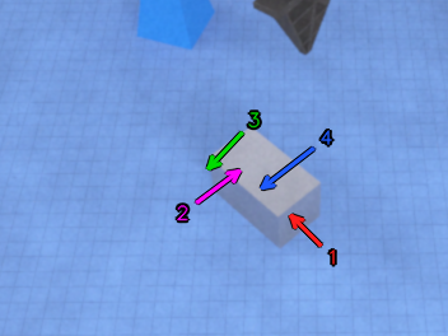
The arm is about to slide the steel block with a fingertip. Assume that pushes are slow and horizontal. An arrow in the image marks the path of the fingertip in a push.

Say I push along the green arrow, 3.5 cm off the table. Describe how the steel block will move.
It slides, and turns counterclockwise by about 5° (seen from above).
